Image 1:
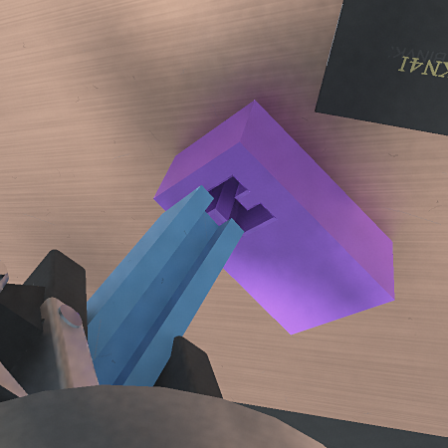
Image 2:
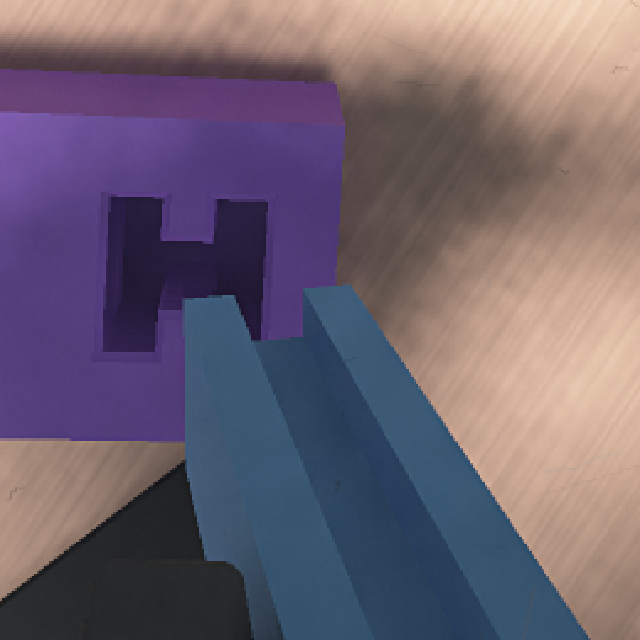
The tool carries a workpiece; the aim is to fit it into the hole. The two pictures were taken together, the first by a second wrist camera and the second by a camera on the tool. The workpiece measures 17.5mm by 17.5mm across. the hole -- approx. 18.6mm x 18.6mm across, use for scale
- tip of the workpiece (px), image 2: [268, 372]
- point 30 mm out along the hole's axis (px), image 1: [209, 274]
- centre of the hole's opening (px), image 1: [230, 211]
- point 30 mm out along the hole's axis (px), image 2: [161, 378]
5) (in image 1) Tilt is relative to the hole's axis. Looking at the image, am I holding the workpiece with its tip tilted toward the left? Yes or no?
No
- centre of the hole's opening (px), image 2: [184, 278]
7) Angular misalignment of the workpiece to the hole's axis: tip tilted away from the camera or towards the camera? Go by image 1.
away
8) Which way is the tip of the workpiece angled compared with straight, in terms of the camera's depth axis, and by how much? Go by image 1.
Away from the camera, 5°
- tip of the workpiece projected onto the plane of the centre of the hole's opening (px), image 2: [270, 308]
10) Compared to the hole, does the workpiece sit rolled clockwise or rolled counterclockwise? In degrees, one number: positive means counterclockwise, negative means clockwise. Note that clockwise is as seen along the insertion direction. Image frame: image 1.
4
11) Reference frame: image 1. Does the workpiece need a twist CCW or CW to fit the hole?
It needs a 4° twist CW.
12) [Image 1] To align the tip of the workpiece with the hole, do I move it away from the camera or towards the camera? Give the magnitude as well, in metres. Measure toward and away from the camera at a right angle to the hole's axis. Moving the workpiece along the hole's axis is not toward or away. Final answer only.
0.0084 m away
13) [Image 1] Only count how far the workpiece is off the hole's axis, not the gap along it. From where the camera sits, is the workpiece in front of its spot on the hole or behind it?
in front
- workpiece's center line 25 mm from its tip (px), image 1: [167, 269]
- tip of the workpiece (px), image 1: [202, 221]
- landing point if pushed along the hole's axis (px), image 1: [216, 184]
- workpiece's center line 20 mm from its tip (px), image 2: [303, 457]
